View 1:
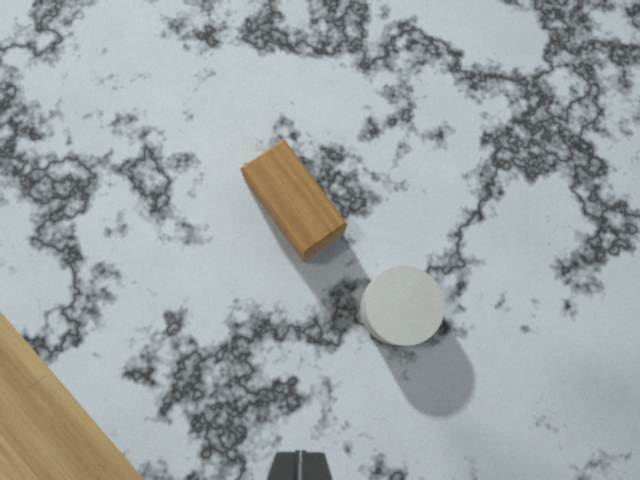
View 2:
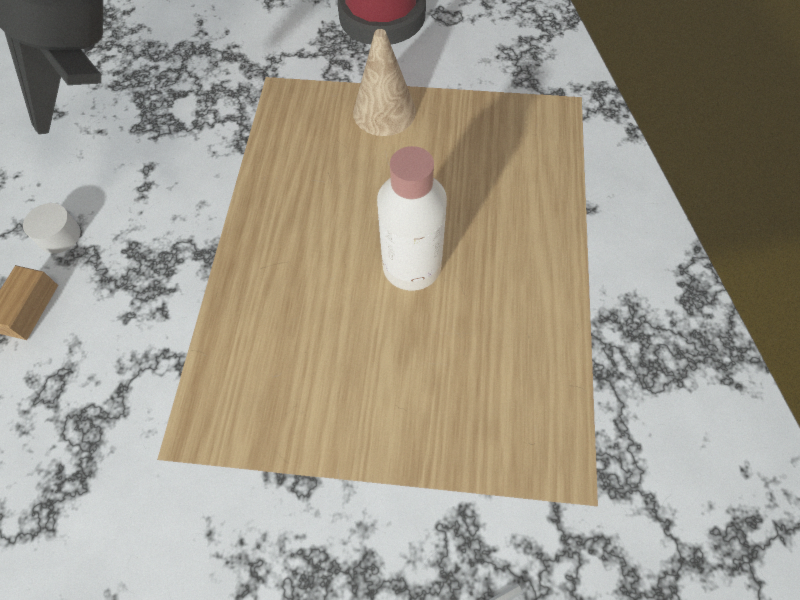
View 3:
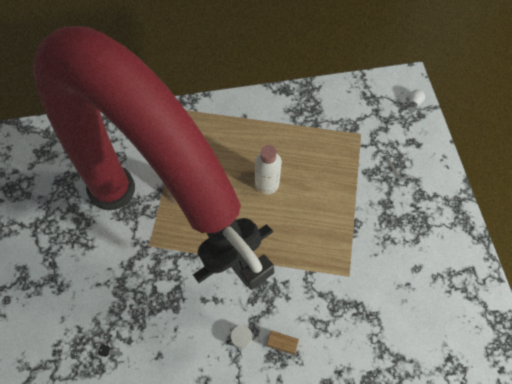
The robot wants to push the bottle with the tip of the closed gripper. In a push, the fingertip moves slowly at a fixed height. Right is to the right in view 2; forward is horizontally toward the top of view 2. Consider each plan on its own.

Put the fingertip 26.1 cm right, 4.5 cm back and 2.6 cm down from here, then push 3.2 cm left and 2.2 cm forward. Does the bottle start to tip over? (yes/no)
yes

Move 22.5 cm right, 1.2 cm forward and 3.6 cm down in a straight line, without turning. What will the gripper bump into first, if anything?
Nothing

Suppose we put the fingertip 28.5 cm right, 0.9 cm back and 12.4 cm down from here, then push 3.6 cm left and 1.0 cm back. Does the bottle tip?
No

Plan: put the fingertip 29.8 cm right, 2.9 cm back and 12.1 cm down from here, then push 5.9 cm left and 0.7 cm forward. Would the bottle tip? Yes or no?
No
